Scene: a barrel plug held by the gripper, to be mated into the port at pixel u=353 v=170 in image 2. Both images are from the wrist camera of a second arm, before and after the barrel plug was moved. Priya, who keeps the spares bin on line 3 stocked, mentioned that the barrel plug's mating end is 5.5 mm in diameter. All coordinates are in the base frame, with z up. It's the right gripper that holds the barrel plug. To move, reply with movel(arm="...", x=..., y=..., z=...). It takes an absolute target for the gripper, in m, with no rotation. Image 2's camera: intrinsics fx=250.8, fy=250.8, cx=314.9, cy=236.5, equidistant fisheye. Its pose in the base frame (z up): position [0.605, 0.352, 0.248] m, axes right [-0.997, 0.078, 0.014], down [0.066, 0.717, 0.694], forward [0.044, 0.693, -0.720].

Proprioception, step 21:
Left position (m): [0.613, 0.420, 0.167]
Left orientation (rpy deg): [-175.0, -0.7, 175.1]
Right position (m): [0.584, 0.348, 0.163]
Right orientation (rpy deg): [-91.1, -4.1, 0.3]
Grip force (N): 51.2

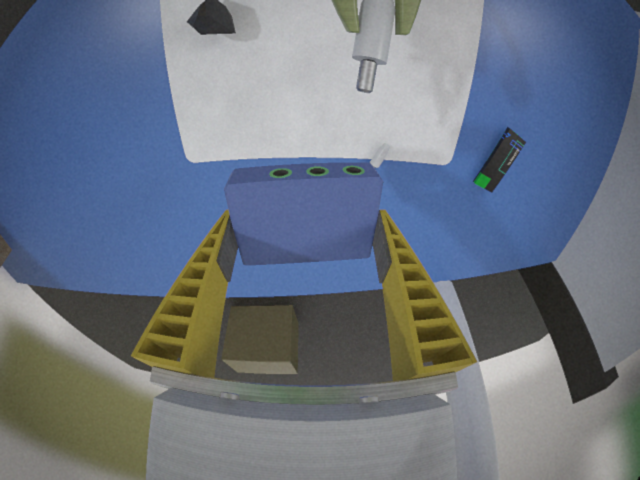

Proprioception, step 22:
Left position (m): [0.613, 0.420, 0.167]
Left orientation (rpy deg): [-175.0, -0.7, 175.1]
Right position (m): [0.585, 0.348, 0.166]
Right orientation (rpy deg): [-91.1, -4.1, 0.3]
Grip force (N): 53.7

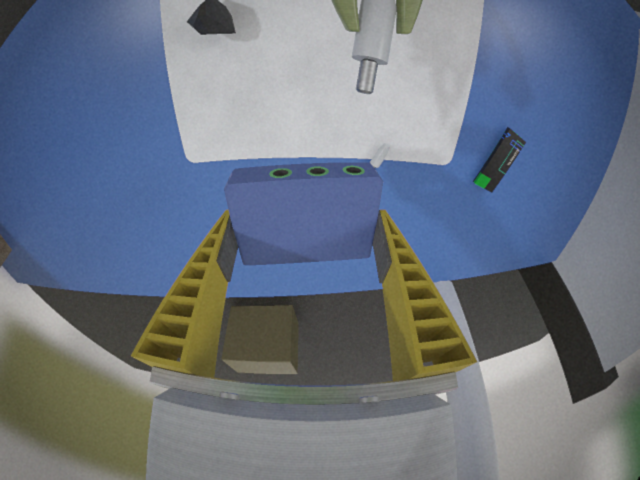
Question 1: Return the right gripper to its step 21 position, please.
movel(arm="right", x=0.584, y=0.348, z=0.163)
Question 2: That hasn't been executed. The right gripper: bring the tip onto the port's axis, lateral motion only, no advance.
movel(arm="right", x=0.585, y=0.348, z=0.160)
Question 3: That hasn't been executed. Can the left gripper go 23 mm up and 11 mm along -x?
movel(arm="left", x=0.602, y=0.420, z=0.190)
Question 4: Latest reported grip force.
53.7 N
